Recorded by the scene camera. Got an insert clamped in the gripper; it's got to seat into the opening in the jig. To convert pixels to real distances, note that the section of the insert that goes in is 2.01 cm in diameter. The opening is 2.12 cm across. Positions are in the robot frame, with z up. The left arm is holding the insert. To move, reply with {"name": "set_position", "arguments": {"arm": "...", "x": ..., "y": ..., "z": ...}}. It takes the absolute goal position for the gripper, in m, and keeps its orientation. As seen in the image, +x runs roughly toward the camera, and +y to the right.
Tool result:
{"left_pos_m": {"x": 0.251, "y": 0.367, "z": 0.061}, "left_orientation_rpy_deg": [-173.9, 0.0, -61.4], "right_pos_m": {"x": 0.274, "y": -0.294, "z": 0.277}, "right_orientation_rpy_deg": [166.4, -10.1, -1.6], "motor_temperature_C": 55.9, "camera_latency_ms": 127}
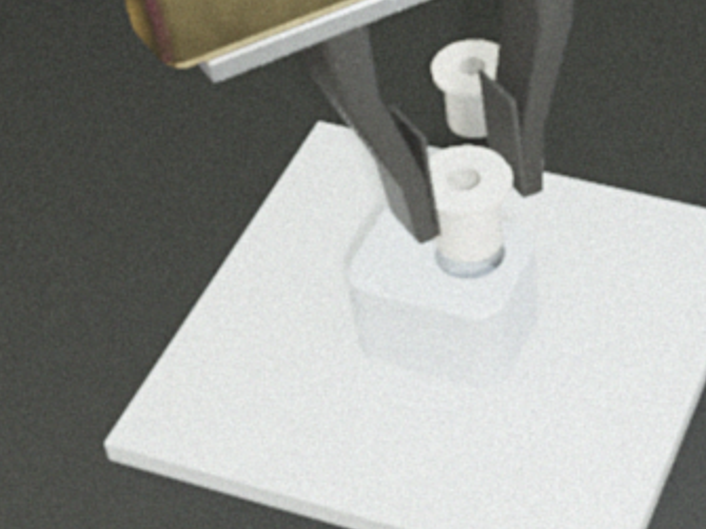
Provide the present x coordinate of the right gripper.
0.274 m

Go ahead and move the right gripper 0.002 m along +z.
{"name": "set_position", "arguments": {"arm": "right", "x": 0.274, "y": -0.294, "z": 0.279}}
